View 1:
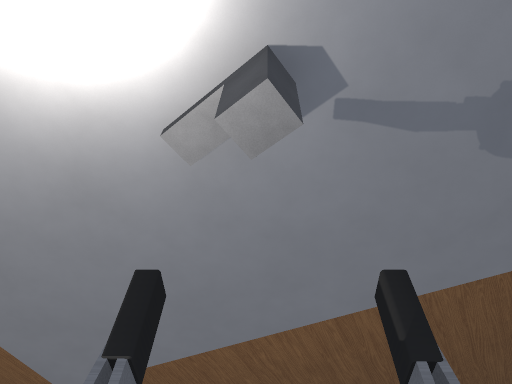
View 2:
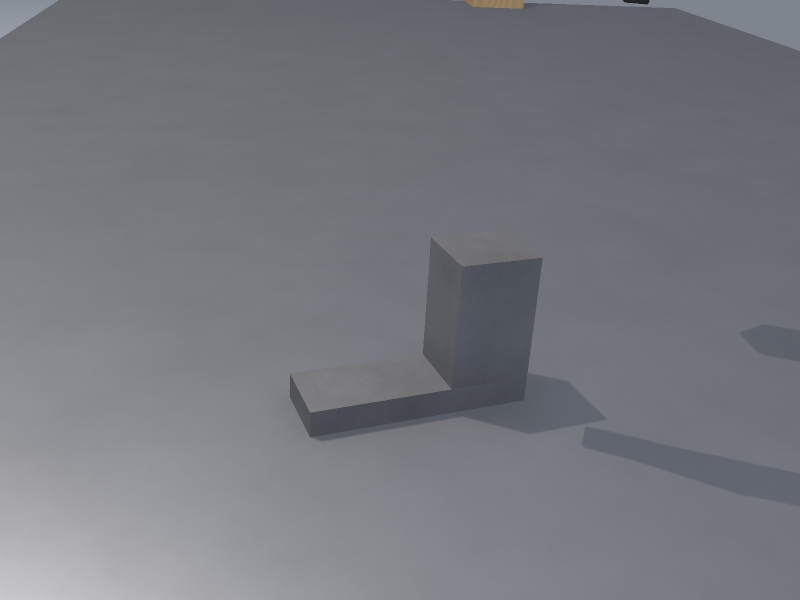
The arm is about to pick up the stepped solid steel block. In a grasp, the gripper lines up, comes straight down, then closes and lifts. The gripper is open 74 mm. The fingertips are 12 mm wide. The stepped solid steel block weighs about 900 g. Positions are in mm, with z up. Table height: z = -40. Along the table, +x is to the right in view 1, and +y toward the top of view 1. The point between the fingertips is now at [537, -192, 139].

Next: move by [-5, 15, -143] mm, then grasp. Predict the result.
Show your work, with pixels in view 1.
Open fingertips: [202, 96] and [318, 94]
Their height above the table: 35 mm
Way in: clear.
The fingers overlap it by 36 mm from their tips.
Width at the pads: 49 mm
Once gripped, the pads press on it head-on.
Weight: about 900 g
Center of mass: [246, 105], 13 mm horizontally from the middle of where it's gripped
The pads can hold that.
Answer: It's held firmly, and lifts cleanly.
